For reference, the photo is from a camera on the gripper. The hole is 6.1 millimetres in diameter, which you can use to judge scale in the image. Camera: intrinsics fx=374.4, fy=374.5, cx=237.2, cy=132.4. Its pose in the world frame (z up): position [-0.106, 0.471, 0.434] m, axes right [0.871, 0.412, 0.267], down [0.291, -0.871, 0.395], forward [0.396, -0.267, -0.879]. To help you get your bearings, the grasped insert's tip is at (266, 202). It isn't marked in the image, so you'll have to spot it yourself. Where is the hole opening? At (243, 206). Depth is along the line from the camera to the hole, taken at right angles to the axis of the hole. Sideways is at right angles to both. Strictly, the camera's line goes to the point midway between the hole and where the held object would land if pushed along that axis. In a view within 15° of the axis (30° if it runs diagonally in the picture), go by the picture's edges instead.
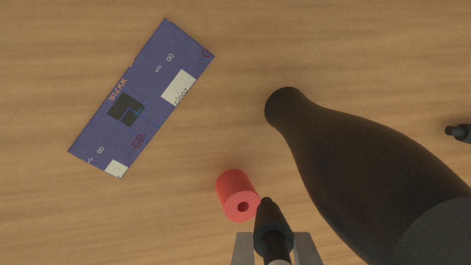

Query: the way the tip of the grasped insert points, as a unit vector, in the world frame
[0.32, -0.06, -0.95]
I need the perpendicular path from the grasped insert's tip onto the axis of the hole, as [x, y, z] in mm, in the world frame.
[-5.2, -10.0, 0.0]
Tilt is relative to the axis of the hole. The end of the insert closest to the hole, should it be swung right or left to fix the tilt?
It should be swung left.
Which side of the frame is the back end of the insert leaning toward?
Left
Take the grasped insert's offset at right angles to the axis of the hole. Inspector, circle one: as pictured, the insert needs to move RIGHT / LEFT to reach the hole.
Left
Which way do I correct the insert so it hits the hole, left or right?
left
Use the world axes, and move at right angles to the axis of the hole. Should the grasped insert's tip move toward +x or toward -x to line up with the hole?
-x
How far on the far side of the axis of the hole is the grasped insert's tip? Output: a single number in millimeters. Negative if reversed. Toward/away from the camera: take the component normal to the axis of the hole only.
-2.5
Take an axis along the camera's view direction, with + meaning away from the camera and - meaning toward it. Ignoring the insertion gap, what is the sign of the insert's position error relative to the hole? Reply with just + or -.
-
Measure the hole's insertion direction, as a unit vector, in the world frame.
[0.00, 0.00, -1.00]
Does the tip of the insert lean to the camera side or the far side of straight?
It leans to the far side, by 16.7°.
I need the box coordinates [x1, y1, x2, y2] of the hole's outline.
[237, 201, 249, 212]
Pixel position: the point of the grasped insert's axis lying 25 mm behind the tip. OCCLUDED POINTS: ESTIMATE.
(270, 227)
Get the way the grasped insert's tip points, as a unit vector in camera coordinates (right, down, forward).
[0.00, -0.23, 0.97]
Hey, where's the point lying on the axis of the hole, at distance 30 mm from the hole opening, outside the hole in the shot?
(262, 246)
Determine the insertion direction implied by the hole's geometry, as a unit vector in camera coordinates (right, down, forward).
[-0.27, -0.40, 0.88]
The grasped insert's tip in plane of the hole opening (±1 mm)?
No
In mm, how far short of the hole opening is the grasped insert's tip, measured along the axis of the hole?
8.7 mm
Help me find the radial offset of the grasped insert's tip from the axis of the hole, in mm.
11.3
